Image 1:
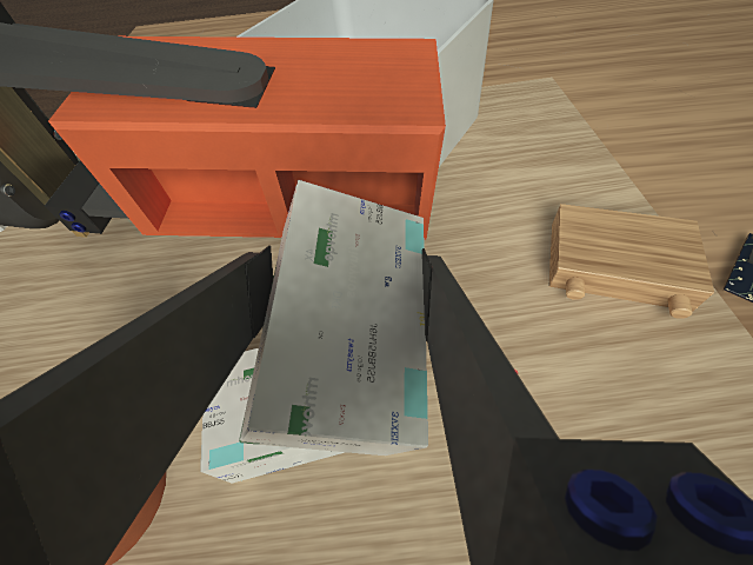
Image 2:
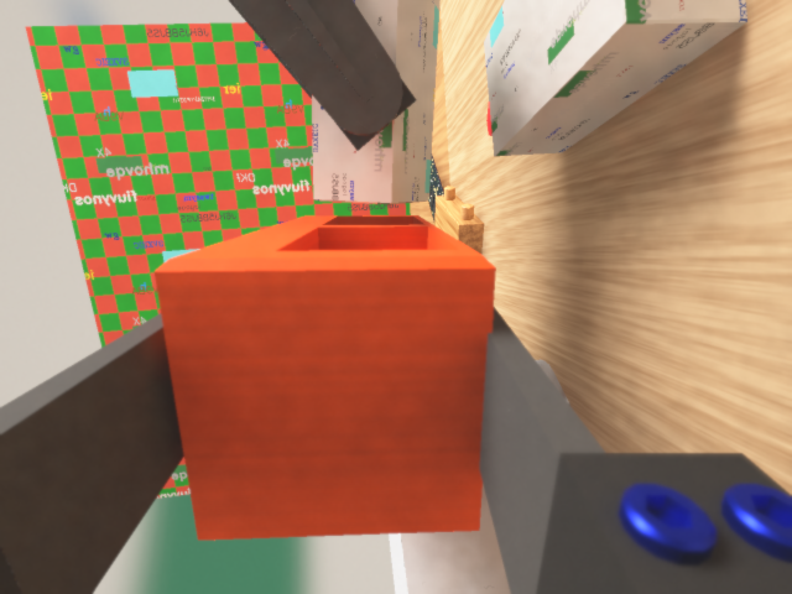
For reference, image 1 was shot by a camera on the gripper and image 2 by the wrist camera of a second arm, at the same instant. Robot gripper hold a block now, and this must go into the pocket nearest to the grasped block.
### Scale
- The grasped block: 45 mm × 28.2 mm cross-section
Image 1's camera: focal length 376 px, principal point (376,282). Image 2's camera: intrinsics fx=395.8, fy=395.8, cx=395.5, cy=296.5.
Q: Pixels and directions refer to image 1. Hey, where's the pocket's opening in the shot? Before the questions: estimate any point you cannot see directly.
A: (352,206)

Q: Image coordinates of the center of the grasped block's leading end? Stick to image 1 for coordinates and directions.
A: (351,222)

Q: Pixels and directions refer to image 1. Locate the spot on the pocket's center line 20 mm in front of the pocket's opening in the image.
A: (348,248)

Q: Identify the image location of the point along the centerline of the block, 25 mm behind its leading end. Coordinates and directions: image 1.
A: (345,281)

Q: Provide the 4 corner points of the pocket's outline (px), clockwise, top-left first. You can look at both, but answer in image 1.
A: (275,170), (423,172), (415,236), (294,234)

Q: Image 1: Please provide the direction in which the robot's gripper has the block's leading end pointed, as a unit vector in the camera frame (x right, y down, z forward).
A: [0.04, -0.87, 0.50]

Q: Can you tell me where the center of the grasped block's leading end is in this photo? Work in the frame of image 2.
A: (377,201)

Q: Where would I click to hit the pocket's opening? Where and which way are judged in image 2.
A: (374,219)

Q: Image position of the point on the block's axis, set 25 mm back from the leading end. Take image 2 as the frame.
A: (378,130)

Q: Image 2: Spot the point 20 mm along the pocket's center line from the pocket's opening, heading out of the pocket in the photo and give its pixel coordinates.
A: (373,165)

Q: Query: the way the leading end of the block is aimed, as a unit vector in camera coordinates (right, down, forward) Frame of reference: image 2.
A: [-0.04, 0.96, 0.27]

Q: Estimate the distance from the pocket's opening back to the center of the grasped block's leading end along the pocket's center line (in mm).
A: 7

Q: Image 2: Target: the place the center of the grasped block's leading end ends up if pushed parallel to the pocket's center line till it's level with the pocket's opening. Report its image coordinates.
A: (377,219)

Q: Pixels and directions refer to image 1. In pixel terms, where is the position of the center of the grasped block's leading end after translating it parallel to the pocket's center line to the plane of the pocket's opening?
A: (352,208)

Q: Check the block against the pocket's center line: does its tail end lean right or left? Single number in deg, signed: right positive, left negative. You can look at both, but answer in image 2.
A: 2

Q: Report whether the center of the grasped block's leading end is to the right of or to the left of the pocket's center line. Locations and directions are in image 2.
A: Right

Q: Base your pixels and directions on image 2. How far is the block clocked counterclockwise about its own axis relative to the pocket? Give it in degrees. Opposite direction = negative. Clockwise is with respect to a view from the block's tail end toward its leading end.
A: -22

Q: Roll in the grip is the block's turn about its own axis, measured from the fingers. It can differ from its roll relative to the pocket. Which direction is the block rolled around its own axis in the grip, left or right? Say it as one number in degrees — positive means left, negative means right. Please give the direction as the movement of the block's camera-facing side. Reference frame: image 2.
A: 22

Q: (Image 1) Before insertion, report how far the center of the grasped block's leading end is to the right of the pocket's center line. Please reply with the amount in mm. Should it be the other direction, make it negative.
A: 0

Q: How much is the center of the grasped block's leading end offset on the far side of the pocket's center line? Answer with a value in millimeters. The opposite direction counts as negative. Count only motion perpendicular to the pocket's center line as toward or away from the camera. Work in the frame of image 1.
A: 1
